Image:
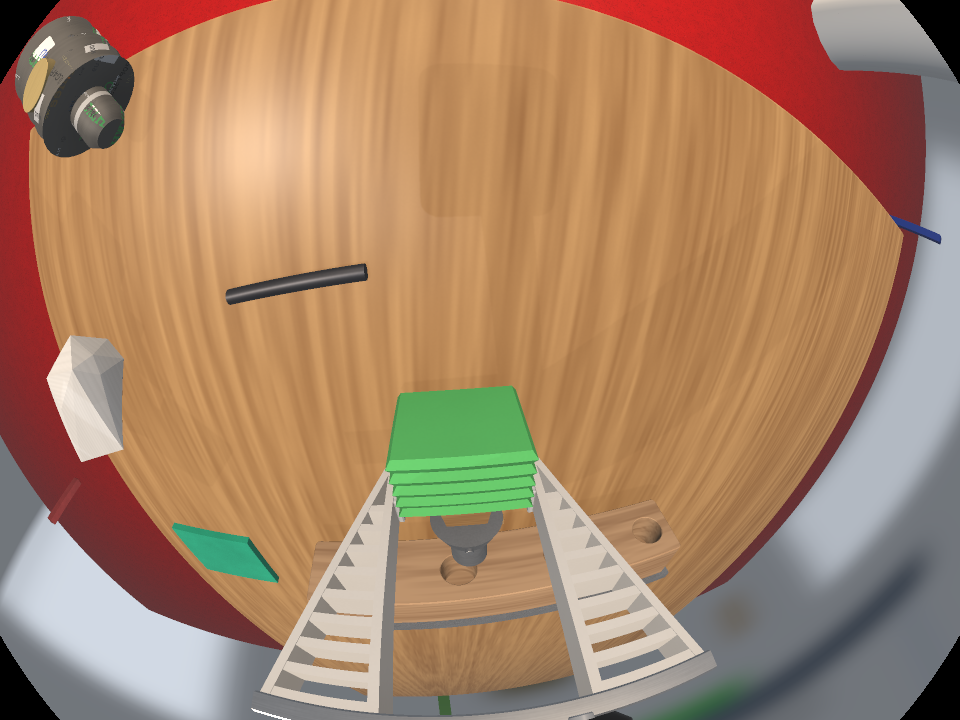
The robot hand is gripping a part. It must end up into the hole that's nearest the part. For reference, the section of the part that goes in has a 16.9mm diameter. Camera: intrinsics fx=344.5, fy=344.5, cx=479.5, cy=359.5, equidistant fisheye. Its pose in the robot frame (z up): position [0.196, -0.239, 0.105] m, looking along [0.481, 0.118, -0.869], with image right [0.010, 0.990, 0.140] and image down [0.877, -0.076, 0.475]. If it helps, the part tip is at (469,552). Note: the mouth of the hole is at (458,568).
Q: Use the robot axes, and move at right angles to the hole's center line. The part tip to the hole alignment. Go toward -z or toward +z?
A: +z
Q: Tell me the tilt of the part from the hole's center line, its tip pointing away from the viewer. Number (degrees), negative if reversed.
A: -1
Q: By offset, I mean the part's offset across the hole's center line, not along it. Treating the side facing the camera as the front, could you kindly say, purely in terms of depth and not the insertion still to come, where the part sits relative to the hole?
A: Behind it
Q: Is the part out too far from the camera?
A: Yes
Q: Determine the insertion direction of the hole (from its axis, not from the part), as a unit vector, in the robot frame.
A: [1.00, 0.00, 0.00]
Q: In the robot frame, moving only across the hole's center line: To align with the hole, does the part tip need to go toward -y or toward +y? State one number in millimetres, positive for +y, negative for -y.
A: -6.1
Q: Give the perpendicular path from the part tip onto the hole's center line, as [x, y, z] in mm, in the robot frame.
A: [0.0, -6.1, 5.5]
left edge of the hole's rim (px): (440,570)
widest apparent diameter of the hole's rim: 37 px
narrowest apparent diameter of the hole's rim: 31 px
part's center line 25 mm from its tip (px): (467,524)
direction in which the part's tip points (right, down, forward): [0.02, 0.88, 0.47]
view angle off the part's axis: 30 degrees
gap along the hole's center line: 6.0 mm
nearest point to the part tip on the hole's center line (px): (458,563)
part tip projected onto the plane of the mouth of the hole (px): (469,558)
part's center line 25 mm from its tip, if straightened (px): (467,524)
